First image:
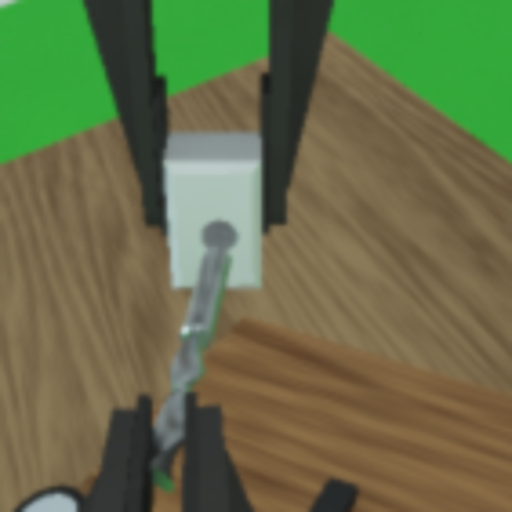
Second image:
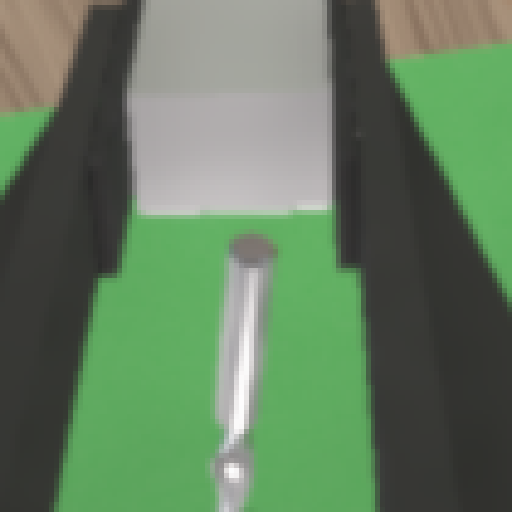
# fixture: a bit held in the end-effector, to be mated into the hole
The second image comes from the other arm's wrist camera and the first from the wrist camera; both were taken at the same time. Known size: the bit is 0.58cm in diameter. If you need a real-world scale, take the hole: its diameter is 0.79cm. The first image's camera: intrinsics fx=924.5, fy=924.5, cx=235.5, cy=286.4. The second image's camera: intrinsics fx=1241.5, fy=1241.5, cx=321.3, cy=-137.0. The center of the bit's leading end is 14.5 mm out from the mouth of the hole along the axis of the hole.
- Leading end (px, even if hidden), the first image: (217, 257)
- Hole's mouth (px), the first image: (219, 236)
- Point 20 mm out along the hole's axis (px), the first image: (216, 289)
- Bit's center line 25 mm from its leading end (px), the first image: (198, 333)
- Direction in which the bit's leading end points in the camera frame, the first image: [0.12, -0.55, 0.83]
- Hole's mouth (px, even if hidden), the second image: (248, 125)
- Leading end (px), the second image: (253, 246)
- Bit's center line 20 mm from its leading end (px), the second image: (240, 373)
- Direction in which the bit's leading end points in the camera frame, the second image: [0.10, -0.91, -0.41]
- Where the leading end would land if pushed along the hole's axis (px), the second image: (248, 145)
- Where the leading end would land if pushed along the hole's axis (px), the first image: (219, 221)
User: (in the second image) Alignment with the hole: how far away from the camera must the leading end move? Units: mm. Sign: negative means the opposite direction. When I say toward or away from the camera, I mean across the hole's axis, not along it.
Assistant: 4
